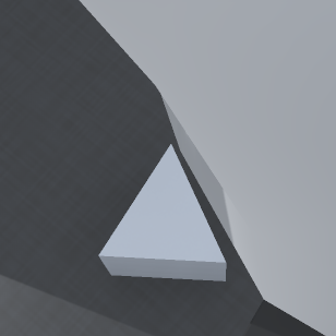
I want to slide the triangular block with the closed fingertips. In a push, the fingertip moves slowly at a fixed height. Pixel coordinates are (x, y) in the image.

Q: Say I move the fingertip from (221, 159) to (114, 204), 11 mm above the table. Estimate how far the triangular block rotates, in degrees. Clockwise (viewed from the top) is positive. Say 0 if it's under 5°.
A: -70
